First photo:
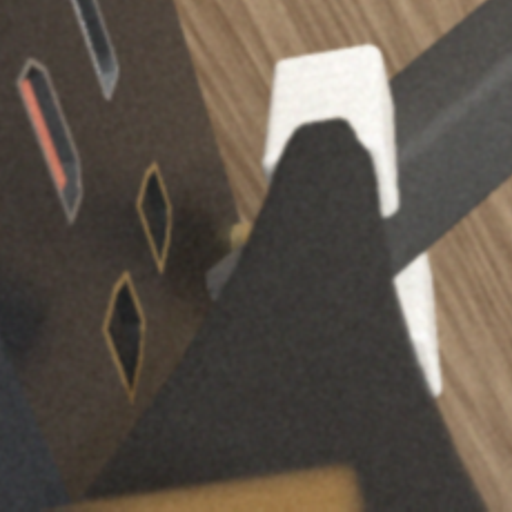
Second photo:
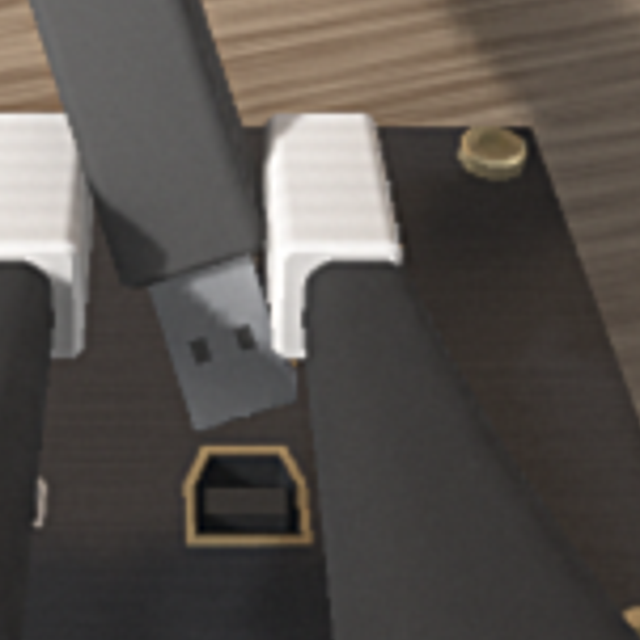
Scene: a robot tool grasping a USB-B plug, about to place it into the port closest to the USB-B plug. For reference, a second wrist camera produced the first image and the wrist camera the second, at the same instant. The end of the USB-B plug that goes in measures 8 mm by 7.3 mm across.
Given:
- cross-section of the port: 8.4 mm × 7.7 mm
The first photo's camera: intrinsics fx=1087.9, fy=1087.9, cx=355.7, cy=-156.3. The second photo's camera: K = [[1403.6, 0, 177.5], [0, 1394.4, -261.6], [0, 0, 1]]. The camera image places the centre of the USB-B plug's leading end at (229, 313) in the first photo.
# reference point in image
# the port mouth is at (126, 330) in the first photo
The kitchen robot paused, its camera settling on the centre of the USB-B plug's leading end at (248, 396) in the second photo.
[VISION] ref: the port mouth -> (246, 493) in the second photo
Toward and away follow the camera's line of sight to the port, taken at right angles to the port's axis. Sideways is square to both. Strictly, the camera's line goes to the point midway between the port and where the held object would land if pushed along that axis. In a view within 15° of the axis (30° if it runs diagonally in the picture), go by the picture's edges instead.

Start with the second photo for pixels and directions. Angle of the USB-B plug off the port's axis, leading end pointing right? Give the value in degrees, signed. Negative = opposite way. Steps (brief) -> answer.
Leading end at (248, 396)
30 mm back along its center line: (126, 25)
If it were straight, that would be at (256, 74)
The difference has a component of 138.9 px left
At about 13.58 px/mm, that's 138.9 / 13.58 = 10.2 mm
Its tail end leans asin(10.2 / 30) = 20° that way, so its leading end points right
Answer: 20

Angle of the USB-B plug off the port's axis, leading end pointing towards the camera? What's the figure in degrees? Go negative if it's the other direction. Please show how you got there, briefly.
If it were straight, the USB-B plug would be seen about 43° from end-on
It's seen about 68° from end-on
Its tail end leans 68 - 43 = 25° farther from the camera, so its leading end points closer to the camera
Answer: 25

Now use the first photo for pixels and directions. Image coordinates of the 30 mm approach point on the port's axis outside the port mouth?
(427, 283)

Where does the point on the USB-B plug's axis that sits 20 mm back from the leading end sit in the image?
(388, 178)

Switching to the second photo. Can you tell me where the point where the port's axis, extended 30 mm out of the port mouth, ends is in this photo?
(253, 194)

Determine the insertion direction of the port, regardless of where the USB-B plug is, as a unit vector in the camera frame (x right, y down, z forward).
[0.00, 0.93, 0.38]

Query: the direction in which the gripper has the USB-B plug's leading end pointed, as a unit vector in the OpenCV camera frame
[0.31, 0.95, -0.05]

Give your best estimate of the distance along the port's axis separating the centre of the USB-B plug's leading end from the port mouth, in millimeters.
10.4

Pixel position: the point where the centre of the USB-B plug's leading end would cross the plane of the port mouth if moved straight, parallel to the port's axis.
(245, 493)

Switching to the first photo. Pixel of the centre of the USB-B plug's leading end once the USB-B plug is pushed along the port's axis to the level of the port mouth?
(126, 329)

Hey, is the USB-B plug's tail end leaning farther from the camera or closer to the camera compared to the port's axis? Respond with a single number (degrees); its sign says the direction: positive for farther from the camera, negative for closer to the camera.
5

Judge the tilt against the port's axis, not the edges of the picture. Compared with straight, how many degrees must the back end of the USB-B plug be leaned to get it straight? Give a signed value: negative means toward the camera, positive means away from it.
-5°
